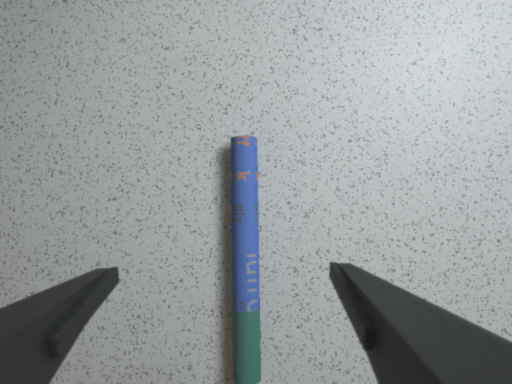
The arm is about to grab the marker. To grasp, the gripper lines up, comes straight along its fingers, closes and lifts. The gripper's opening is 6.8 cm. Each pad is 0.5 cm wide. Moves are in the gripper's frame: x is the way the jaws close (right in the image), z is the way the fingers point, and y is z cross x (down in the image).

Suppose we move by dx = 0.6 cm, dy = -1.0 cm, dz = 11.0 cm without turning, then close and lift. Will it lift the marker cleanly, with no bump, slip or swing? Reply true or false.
true

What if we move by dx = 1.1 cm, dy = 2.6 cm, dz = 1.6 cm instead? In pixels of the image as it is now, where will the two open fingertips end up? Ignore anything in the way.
(168, 321) and (347, 317)

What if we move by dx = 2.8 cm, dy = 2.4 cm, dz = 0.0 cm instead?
(208, 339) and (410, 335)
